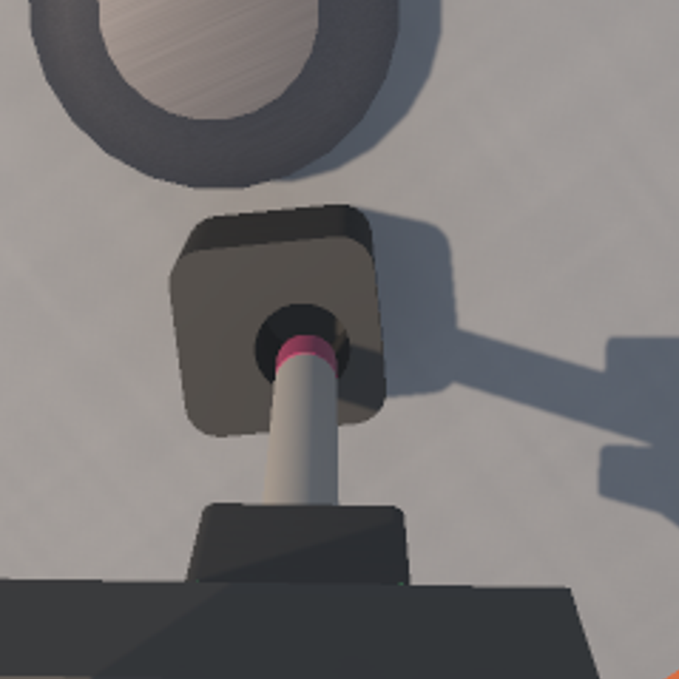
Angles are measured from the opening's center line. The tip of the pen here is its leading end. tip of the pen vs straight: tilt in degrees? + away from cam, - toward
-2°
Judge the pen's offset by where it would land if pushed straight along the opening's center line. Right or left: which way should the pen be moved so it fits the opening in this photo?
left
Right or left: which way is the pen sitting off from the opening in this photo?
right
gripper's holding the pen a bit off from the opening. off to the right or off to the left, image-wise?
to the right
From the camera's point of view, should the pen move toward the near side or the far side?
Toward the near side.
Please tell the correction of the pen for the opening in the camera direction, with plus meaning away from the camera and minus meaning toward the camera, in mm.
-1.7 mm
